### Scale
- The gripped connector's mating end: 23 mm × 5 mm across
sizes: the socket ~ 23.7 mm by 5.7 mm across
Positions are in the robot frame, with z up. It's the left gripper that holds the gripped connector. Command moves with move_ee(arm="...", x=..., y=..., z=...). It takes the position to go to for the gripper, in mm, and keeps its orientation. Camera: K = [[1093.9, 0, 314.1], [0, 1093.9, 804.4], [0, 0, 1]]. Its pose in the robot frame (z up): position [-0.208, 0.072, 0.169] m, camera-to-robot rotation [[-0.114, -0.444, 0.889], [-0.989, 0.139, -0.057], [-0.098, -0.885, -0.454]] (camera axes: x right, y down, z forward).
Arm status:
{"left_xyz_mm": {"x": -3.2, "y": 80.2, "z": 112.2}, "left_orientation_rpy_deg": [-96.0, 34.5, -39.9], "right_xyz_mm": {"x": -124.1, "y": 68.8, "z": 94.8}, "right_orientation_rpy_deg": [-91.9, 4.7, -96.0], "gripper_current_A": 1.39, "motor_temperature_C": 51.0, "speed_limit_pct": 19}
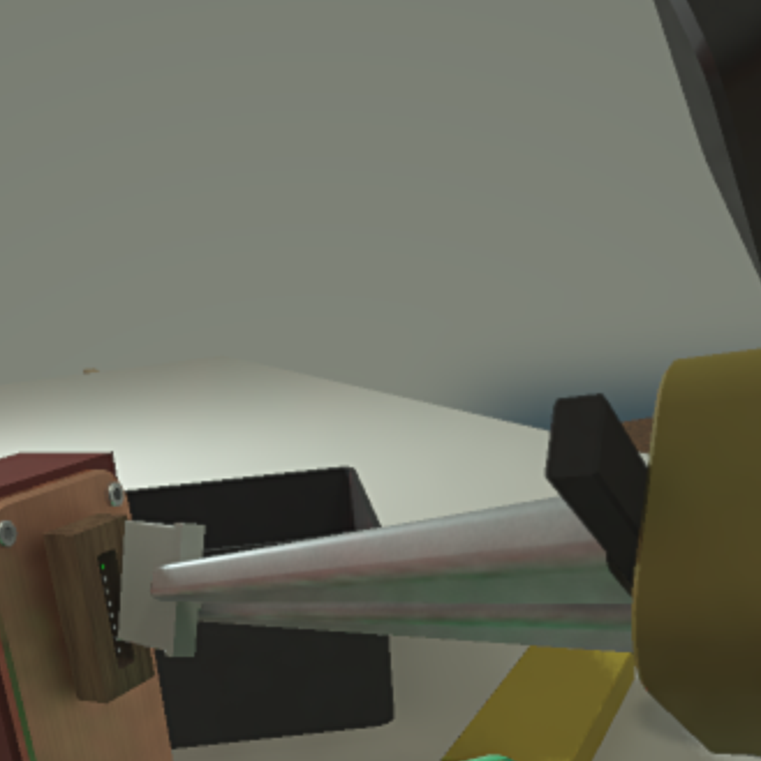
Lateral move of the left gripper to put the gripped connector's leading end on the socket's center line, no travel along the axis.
move_ee(arm="left", x=-3.8, y=80.7, z=106.3)
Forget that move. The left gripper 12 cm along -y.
move_ee(arm="left", x=-3.2, y=-39.8, z=112.2)
